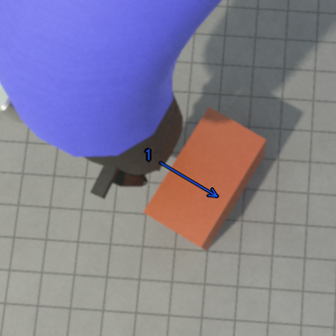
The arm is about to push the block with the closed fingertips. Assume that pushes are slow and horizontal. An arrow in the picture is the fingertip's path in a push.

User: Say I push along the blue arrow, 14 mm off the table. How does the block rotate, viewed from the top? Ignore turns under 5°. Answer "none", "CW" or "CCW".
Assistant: CCW
